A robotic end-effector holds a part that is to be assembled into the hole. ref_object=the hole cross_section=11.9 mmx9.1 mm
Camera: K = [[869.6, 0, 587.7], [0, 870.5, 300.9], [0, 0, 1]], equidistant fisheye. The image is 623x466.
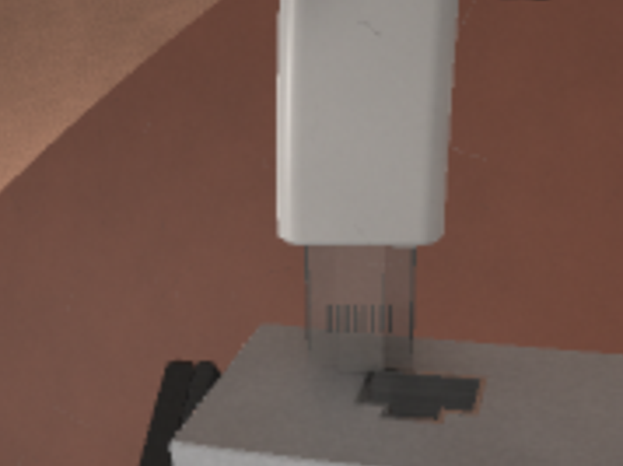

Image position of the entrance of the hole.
(422, 390)

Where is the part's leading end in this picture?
(360, 350)

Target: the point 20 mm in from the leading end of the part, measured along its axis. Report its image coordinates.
(361, 178)

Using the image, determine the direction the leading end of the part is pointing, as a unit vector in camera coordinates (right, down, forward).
[-0.11, 0.91, 0.40]

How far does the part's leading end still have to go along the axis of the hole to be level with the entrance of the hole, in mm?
1.4 mm

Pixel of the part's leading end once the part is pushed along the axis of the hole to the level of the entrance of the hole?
(360, 361)

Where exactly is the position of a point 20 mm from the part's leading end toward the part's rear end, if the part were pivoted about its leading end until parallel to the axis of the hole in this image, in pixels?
(357, 178)

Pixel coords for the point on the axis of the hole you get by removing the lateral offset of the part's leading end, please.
(422, 378)

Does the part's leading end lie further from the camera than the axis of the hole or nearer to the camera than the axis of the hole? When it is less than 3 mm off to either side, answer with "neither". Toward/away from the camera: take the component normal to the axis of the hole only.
further

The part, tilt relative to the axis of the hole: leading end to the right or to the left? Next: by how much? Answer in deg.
1 degree left

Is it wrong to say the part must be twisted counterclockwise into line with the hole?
Yes

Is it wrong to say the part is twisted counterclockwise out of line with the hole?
No

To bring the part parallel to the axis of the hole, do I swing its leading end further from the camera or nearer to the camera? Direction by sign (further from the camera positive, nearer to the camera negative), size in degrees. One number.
0

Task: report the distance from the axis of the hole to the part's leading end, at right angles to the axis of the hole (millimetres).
9.5
